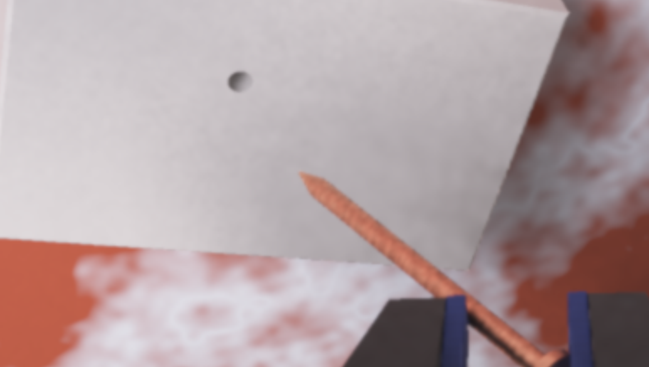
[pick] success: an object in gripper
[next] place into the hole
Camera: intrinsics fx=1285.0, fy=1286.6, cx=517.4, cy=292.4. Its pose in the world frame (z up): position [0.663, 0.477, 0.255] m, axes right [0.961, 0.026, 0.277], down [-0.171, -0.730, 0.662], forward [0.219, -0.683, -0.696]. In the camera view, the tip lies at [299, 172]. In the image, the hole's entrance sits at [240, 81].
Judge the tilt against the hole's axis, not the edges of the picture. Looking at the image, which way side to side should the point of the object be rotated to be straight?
Right
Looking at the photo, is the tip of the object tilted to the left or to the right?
To the left.
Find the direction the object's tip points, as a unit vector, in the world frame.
[-0.42, -0.04, -0.91]
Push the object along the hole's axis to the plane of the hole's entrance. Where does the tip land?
[269, 58]
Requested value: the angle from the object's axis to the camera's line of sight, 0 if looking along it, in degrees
45°
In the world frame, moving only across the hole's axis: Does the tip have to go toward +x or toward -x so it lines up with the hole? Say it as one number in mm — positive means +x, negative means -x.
-3.5
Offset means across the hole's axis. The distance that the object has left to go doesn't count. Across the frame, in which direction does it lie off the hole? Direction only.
right
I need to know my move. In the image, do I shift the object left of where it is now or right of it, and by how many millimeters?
Left of it, 3.7 mm
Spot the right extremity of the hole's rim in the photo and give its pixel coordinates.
[252, 79]
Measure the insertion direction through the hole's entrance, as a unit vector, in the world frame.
[0.00, 0.00, -1.00]
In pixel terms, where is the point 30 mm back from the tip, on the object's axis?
[499, 334]
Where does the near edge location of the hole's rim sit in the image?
[237, 71]
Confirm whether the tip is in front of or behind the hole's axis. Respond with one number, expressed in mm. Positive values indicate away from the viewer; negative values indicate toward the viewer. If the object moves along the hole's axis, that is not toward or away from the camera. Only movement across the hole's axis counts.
-2.1
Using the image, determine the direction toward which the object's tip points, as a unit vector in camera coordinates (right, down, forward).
[-0.65, -0.50, 0.57]
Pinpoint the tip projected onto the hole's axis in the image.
[266, 197]
